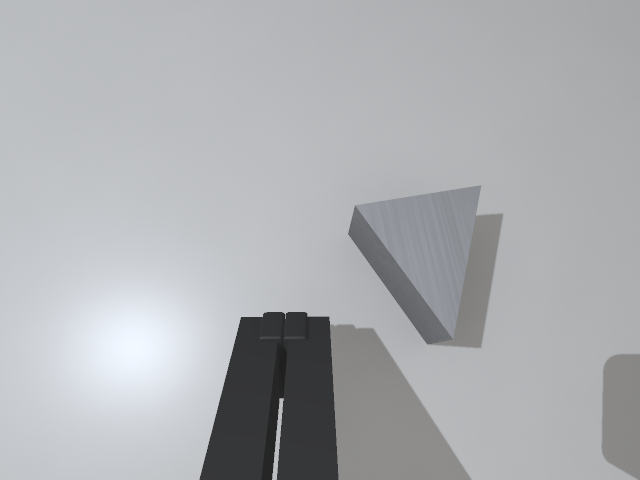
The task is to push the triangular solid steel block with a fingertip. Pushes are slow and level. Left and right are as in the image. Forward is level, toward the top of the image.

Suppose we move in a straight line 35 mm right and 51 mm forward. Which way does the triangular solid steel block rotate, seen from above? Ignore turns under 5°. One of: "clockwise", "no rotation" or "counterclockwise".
clockwise

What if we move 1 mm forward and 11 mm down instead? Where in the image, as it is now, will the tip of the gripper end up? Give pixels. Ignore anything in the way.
(288, 341)

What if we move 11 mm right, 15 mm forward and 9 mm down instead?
(317, 301)
